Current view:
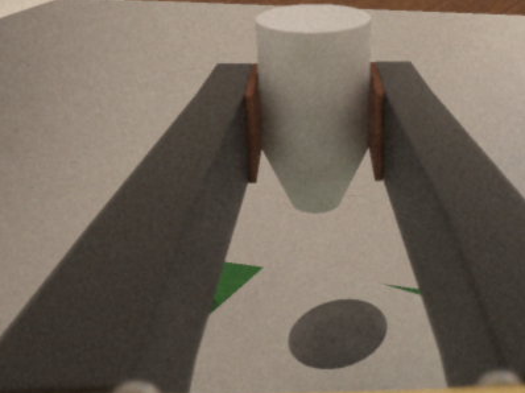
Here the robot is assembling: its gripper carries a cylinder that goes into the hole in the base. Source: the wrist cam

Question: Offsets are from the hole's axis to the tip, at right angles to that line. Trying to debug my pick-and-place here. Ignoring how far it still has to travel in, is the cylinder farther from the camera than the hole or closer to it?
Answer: Farther

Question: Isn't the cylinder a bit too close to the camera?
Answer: No

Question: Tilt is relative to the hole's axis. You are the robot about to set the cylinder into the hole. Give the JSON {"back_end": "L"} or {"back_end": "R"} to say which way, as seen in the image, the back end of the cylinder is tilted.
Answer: {"back_end": "R"}

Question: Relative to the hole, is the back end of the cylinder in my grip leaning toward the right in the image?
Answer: Yes

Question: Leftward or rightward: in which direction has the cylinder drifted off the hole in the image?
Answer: Rightward

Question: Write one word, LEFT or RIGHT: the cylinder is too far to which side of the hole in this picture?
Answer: RIGHT
